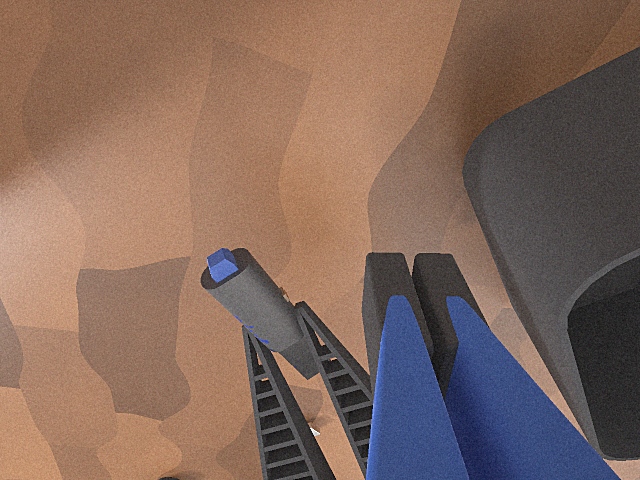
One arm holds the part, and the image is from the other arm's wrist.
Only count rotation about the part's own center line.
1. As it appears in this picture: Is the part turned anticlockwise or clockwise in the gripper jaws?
anticlockwise
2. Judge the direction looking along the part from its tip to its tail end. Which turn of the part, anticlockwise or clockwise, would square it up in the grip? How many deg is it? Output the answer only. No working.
clockwise, 17 degrees
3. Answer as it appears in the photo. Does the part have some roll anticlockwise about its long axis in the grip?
yes
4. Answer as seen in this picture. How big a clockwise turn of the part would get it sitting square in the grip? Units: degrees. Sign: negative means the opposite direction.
17
